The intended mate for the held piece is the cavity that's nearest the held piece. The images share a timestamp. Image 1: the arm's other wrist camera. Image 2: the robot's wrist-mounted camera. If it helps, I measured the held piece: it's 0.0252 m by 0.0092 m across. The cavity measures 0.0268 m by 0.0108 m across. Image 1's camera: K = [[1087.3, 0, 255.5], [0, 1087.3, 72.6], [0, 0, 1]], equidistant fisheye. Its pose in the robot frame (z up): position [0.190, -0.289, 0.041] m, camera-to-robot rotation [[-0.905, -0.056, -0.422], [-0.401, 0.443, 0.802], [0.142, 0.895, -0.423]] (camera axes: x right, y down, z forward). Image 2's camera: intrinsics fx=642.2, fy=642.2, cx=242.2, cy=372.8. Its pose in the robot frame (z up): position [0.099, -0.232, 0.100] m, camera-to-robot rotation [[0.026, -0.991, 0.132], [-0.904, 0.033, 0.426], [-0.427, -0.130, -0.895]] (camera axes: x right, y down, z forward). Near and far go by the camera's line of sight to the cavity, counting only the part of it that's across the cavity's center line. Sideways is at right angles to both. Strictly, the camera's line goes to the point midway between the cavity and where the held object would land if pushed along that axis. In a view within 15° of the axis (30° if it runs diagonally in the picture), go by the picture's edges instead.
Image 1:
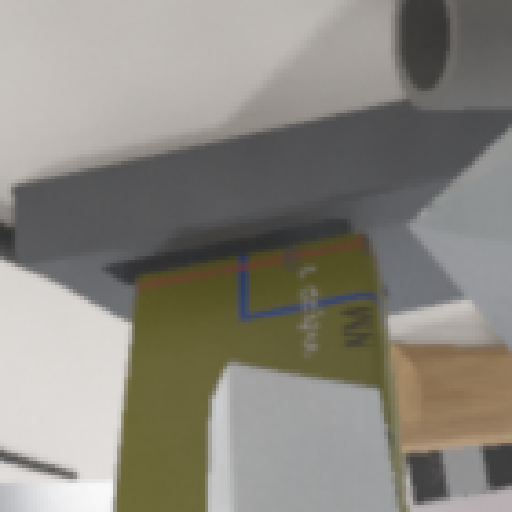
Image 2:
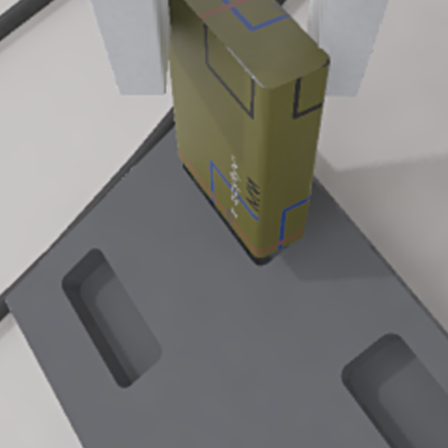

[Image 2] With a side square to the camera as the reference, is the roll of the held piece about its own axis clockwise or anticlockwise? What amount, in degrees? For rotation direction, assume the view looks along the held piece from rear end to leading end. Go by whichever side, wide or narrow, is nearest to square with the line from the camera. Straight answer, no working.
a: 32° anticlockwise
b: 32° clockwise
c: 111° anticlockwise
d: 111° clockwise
a

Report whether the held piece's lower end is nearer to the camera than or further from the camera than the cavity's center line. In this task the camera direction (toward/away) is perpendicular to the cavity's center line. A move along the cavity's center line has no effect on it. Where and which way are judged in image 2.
nearer

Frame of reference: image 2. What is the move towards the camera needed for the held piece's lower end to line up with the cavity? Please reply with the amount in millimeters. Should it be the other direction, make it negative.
-2.5

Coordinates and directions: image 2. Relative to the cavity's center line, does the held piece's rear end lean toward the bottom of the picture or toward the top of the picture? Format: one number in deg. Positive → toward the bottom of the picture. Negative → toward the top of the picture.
-31

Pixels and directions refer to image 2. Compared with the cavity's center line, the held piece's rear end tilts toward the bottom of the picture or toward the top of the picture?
up

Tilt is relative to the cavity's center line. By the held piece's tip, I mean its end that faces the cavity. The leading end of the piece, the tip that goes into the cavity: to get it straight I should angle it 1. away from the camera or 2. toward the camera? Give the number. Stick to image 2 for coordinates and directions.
2

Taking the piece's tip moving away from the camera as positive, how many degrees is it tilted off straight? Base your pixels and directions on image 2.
5°

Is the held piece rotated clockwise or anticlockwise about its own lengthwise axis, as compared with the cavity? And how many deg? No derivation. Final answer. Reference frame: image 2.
0°
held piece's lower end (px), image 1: (259, 284)
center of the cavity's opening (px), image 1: (232, 254)
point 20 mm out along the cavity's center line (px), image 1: (258, 439)
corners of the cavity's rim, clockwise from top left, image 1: (97, 266), (347, 215), (361, 241), (130, 287)
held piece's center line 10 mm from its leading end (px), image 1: (260, 356)
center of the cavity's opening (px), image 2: (241, 192)
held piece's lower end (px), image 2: (239, 192)
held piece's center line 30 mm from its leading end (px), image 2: (240, 15)
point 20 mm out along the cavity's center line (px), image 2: (178, 136)
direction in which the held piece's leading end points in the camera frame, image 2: [-0.01, 0.44, 0.90]
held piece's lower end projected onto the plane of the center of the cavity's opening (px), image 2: (249, 201)
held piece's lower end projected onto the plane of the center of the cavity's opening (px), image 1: (254, 249)
